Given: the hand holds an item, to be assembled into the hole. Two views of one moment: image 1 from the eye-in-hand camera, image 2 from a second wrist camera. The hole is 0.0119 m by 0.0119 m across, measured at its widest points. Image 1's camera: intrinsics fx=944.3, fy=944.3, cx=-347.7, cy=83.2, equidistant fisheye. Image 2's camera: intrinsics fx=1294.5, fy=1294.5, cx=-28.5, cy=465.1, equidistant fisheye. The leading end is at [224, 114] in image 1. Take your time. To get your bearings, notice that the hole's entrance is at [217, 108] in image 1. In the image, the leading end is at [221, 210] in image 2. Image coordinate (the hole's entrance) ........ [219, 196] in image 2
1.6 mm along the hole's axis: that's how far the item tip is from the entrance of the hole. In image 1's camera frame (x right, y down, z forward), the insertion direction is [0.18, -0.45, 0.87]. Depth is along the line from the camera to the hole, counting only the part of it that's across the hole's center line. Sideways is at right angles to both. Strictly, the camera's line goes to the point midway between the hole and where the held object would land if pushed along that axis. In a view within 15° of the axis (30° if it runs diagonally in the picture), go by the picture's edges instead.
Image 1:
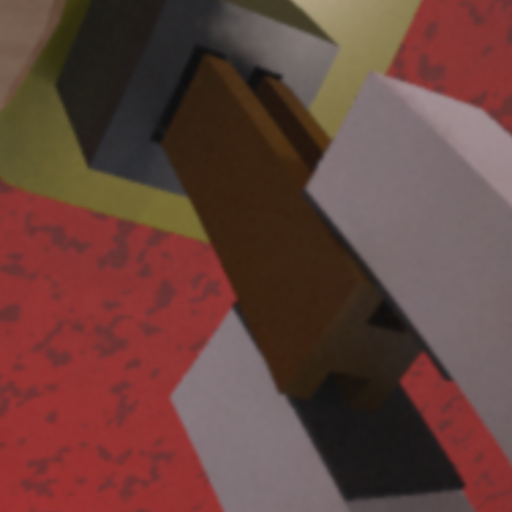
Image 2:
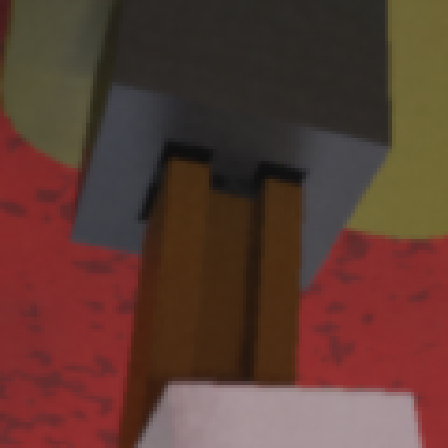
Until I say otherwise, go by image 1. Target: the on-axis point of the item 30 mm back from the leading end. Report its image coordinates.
[336, 294]
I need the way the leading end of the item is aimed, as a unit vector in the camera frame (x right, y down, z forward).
[0.18, -0.45, 0.87]
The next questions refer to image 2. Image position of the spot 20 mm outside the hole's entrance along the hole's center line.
[201, 408]
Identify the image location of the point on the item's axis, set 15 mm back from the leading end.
[207, 368]
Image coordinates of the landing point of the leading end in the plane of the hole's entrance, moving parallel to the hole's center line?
[222, 195]
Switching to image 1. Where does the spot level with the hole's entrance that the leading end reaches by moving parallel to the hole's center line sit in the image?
[219, 107]
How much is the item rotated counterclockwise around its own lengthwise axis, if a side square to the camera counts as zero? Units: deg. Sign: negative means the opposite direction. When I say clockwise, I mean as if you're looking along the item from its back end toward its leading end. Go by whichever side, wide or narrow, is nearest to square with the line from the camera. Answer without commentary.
+31
